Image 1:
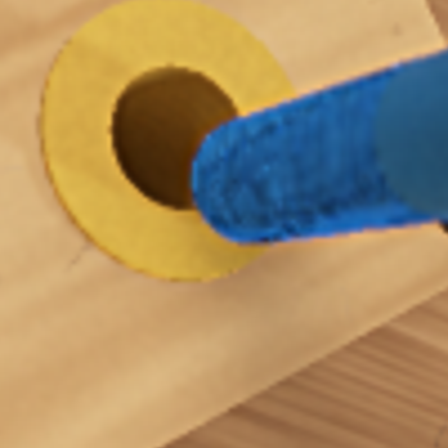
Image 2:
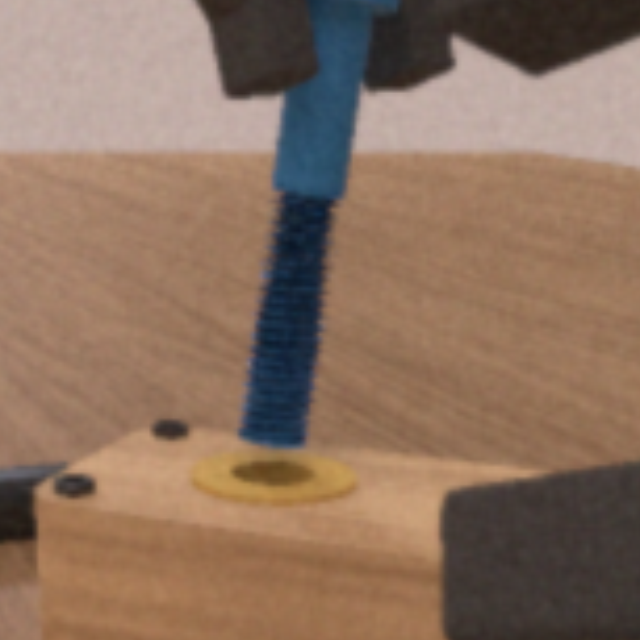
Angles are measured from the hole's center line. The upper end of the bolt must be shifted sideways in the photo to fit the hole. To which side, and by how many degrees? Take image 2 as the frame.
Left, 6°
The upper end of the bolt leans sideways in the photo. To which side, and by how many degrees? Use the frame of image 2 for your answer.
Right, 6°
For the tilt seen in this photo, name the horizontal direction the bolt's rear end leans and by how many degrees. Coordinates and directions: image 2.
Right, 6°
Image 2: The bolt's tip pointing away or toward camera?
toward
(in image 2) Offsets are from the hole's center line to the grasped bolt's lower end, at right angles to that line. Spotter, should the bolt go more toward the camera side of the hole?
Yes
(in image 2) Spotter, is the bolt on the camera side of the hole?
No
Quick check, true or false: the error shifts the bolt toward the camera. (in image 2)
False
